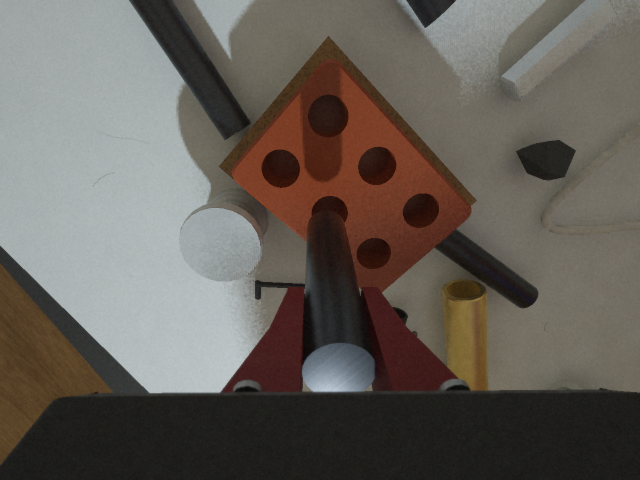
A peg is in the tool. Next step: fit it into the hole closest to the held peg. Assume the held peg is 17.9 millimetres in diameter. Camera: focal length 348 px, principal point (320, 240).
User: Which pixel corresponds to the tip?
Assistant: (326, 228)
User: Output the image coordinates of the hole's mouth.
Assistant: (329, 213)
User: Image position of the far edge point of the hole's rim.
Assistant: (331, 230)
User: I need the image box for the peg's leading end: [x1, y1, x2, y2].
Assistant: [307, 210, 345, 245]
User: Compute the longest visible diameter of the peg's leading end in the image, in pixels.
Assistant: 38
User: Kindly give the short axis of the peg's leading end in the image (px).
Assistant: 35
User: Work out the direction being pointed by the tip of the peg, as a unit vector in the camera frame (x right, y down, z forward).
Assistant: [-0.02, -0.42, 0.91]
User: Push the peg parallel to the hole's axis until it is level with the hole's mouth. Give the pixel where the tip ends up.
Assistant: (324, 215)
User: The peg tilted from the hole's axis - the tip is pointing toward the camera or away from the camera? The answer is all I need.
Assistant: toward
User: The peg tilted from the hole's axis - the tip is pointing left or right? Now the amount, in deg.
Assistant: 0°
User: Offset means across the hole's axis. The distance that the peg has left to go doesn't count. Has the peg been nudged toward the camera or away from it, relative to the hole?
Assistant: Away from it
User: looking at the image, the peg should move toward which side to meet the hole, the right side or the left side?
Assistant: the right side
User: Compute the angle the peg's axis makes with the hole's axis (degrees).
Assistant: 2
